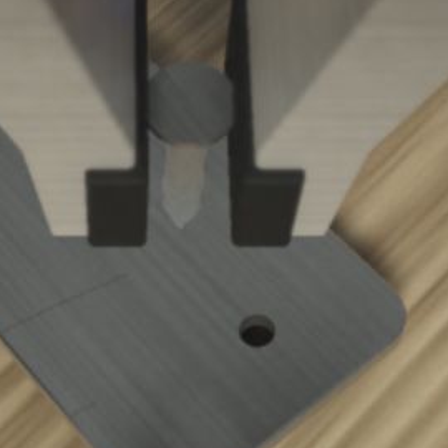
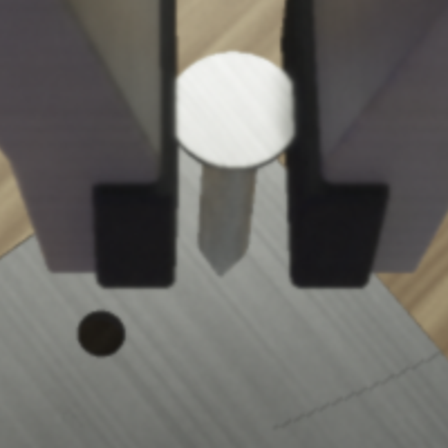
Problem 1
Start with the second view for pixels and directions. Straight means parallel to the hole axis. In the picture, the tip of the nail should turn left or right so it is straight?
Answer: left
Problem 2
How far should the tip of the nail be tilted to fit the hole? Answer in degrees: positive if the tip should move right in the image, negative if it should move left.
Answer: -6.2°
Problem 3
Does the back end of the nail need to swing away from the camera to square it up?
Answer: No
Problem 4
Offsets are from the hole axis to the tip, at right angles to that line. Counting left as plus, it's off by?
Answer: -8.8 mm
